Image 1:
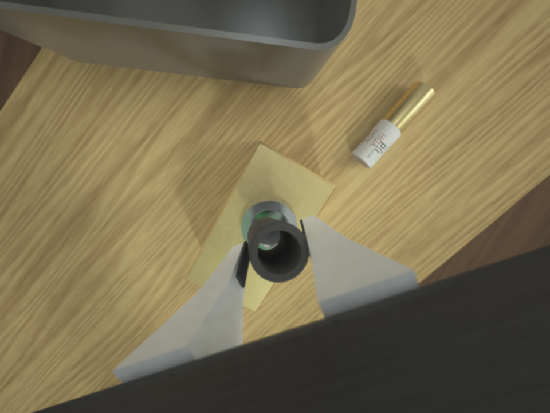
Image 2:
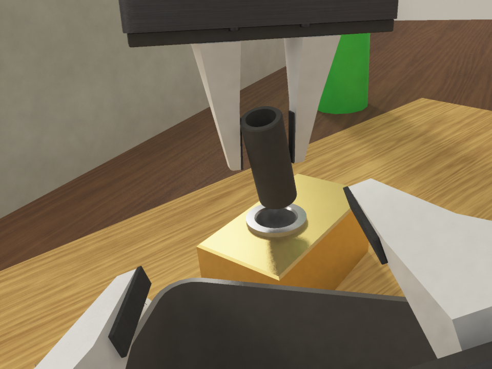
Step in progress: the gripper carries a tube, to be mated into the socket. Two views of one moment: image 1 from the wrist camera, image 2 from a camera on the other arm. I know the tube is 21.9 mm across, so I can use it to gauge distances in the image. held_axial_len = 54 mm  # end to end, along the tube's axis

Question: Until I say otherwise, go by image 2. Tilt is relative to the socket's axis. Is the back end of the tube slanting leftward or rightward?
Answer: It slants leftward.
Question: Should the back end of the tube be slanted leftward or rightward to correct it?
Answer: It should be slanted rightward.
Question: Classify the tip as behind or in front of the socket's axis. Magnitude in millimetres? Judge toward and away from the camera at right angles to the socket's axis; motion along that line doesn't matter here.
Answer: 0.7 mm in front
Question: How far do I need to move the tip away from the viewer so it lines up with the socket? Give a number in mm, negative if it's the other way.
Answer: 0.7
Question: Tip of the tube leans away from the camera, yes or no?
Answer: Yes
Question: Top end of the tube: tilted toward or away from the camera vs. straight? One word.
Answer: toward
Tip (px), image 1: (266,236)
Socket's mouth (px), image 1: (269,228)
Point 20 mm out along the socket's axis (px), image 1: (269,240)
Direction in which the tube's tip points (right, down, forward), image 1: [-0.12, 0.01, 0.99]
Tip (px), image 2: (277,195)
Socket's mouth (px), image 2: (276,216)
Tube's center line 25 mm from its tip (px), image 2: (270,162)
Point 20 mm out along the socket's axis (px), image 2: (274,186)
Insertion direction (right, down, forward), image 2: [0.08, 0.89, 0.45]
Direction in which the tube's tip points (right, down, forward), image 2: [0.21, 0.74, 0.64]
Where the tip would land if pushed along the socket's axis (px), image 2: (279,216)
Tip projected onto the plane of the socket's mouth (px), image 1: (266,227)
